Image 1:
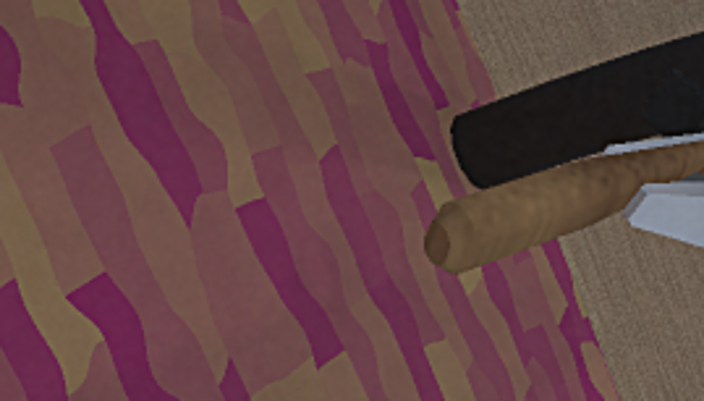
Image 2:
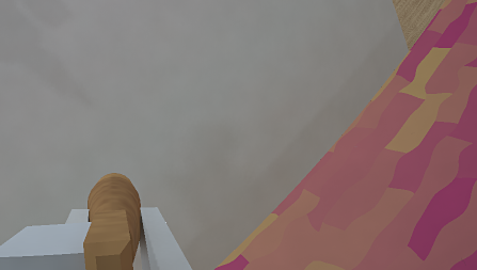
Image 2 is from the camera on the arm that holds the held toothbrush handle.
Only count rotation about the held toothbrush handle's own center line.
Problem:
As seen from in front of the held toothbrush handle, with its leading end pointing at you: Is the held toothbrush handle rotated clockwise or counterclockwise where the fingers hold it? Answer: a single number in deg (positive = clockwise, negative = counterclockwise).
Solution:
4

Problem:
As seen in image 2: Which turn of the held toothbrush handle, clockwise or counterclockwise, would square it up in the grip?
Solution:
Clockwise
